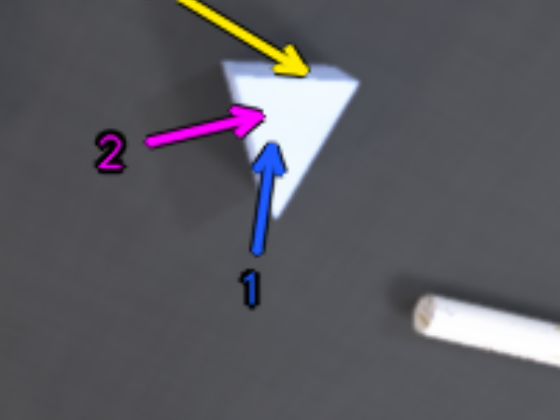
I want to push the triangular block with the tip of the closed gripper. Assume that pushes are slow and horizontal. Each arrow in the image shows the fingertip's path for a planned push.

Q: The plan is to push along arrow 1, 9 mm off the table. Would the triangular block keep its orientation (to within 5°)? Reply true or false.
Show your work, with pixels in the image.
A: The push goes from (257, 250) to (271, 147).
In the image, it goes mostly up.
The center of mass is at (280, 118). Projected to the push's height, it's at (276, 114).
The push's line passes through the center of mass.
Pushing up, through the center of mass, slides it with almost no turn.
Answer: true
